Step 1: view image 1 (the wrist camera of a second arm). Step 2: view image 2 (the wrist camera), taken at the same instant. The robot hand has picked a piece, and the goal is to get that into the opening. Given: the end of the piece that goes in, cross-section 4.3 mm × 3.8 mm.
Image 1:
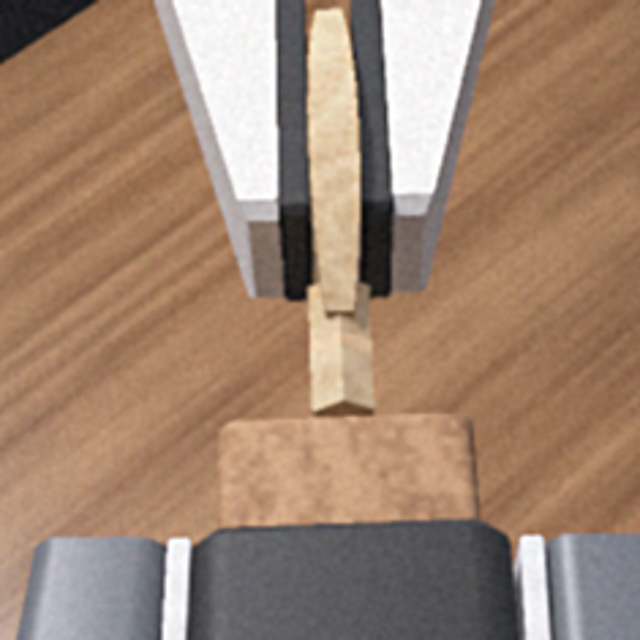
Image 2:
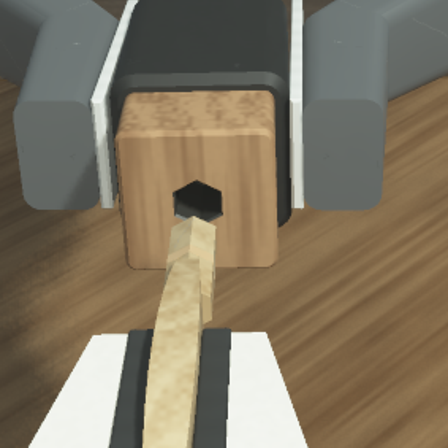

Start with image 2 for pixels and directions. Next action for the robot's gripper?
It's lined up and straight, so push it straight in.
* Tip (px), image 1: (343, 420)
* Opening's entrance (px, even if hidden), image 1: (345, 486)
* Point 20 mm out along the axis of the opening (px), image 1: (336, 226)
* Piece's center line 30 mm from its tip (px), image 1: (330, 61)
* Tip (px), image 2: (194, 236)
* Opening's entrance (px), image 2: (197, 203)
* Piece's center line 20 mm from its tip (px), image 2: (176, 413)
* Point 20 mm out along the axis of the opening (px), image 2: (181, 364)
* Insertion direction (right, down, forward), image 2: [0.01, -0.38, 0.92]
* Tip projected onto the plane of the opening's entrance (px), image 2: (197, 203)
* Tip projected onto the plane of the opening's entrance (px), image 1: (345, 486)

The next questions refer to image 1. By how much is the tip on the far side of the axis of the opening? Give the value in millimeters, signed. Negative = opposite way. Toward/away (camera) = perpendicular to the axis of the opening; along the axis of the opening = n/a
0.0
